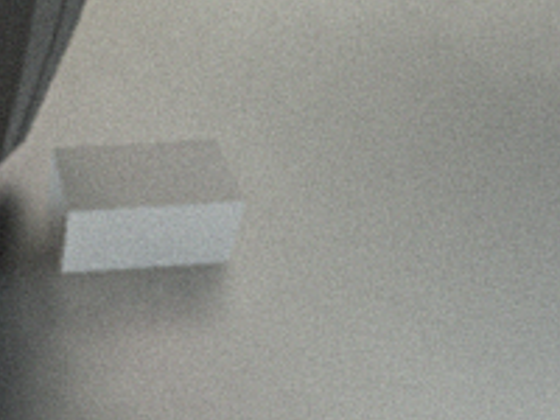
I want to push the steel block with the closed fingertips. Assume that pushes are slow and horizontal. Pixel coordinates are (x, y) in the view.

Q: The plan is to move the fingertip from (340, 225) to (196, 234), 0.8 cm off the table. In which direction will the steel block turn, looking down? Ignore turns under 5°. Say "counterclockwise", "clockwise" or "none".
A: clockwise
